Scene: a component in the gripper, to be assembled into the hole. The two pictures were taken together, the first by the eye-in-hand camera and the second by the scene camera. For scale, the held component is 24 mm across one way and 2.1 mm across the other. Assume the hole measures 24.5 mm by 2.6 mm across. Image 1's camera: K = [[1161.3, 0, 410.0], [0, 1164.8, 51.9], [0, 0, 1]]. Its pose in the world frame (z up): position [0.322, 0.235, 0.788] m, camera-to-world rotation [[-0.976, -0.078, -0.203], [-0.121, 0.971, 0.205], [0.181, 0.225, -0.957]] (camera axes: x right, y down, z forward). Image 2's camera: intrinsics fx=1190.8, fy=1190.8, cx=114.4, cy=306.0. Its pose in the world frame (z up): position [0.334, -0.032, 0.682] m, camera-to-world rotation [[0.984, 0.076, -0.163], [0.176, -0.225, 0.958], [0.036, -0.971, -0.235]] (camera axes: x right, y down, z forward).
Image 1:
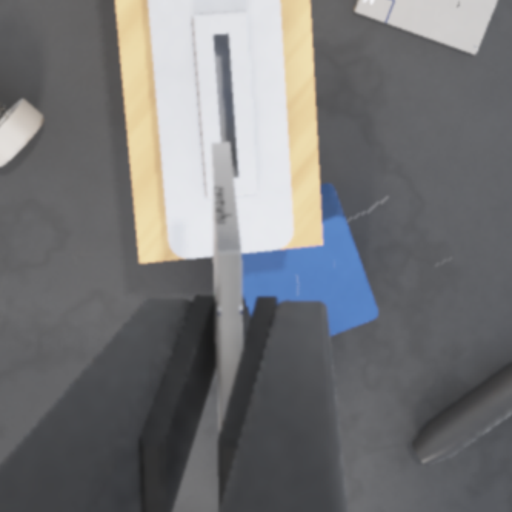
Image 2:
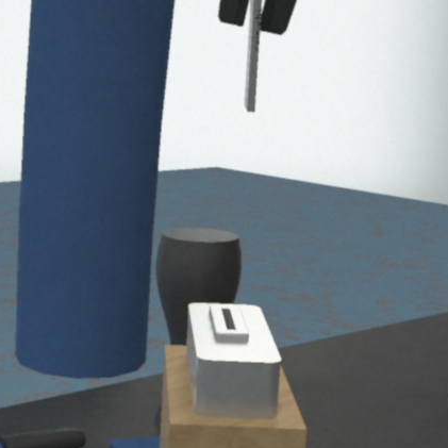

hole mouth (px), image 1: (226, 107)
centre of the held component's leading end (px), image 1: (222, 241)
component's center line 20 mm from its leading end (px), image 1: (227, 317)
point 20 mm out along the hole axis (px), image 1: (230, 144)
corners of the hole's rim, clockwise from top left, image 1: (212, 34), (229, 33), (239, 177), (223, 179)
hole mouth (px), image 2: (228, 318)
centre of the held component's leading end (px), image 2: (249, 109)
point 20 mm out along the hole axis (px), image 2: (232, 247)
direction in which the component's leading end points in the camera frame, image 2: [-0.04, 0.97, 0.23]
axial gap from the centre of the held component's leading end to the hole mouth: 5.7 cm
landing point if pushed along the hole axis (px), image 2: (236, 319)
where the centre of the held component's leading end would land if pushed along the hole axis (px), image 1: (212, 107)

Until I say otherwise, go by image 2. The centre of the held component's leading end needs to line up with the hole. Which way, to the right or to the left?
left

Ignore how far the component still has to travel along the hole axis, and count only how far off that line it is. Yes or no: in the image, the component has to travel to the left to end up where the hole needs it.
Yes

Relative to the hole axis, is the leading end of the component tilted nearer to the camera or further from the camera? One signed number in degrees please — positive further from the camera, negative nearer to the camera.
0

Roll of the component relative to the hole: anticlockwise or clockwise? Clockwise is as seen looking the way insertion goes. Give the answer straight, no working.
clockwise

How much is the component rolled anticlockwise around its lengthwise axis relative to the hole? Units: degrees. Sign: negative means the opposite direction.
-3

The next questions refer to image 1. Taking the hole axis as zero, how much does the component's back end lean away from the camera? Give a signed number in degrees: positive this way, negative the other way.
0
